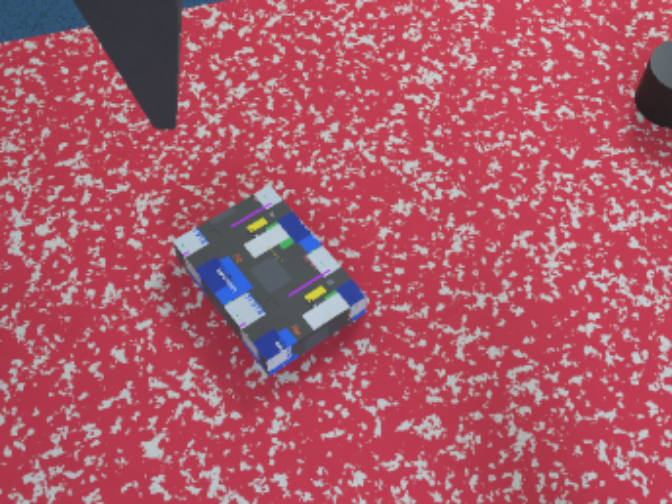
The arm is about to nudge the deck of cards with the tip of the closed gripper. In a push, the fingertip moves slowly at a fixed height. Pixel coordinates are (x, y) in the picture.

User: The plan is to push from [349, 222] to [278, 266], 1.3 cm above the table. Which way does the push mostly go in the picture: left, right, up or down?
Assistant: left

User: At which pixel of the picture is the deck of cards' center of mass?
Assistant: [269, 277]

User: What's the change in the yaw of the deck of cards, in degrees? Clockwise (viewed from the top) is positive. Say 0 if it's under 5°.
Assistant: 0
